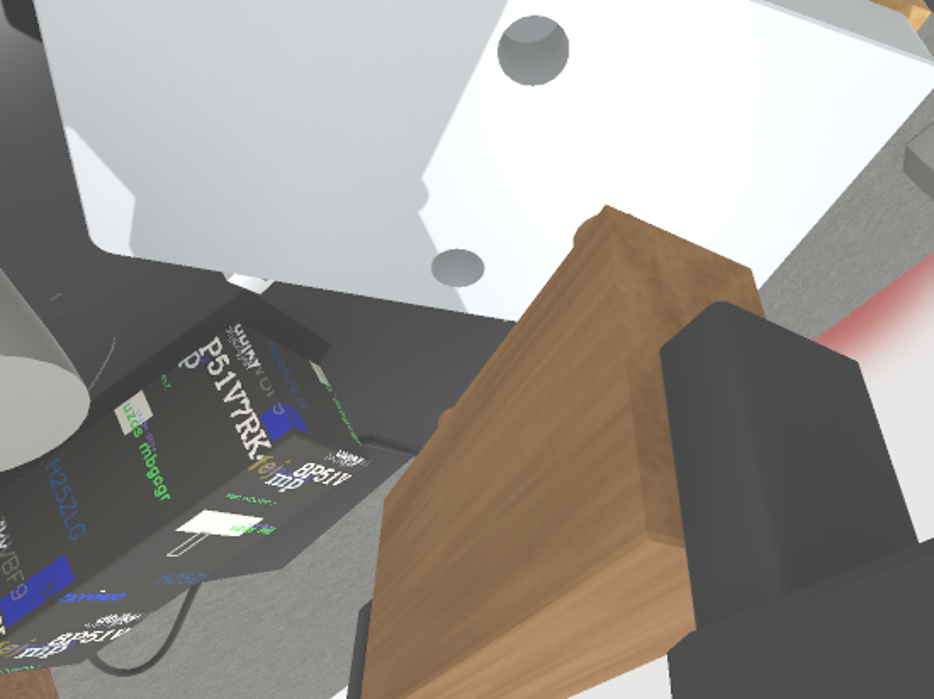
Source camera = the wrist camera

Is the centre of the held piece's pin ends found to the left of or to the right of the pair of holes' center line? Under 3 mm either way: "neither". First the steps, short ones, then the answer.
Leading end at [527, 342], pair of holes at [490, 176]
Gap along the axis ≈ 29.8 mm
Pushed straight in, it lands at [514, 198]
Its miss has a component of 23.2 px right
Scale that way ≈ 6.28 px/mm
Offset = 23.2 / 6.28 = 3.7 mm
Answer: Right
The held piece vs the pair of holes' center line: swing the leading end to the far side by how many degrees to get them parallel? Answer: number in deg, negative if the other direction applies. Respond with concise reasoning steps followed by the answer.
Leading end at [527, 342]
30 mm back along its center line: [530, 542]
If it were straight, that would be at [544, 546]
The difference has a component of 4.4 px to the near side
At about 3.3 px/mm, that's 4.4 / 3.3 = 1.3 mm
Its rear end leans asin(1.3 / 30) = 2° that way, so its leading end points to the far side
Answer: -2
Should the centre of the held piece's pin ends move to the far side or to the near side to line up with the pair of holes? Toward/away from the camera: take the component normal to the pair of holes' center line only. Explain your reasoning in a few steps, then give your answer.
Leading end at [527, 342], pair of holes at [490, 176]
Gap along the axis ≈ 29.8 mm
Pushed straight in, it lands at [514, 198]
Its miss has a component of 23.0 px to the far side
Scale that way ≈ 5.09 px/mm
Offset = 23.0 / 5.09 = 4.5 mm
Answer: Near side
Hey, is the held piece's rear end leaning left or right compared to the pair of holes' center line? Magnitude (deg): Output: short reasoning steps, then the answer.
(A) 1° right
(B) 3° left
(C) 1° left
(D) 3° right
Leading end at [527, 342]
30 mm back along its center line: [530, 542]
If it were straight, that would be at [544, 546]
The difference has a component of 13.1 px left
At about 8.74 px/mm, that's 13.1 / 8.74 = 1.5 mm
Its rear end leans asin(1.5 / 30) = 3° that way, so its leading end points right
Answer: B
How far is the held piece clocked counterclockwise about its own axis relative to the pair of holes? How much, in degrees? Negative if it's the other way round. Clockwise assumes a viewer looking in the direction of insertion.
-9
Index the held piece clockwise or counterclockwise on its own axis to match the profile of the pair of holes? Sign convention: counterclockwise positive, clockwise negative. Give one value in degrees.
9
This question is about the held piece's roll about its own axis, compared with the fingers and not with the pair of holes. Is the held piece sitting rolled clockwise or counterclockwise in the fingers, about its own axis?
Counterclockwise
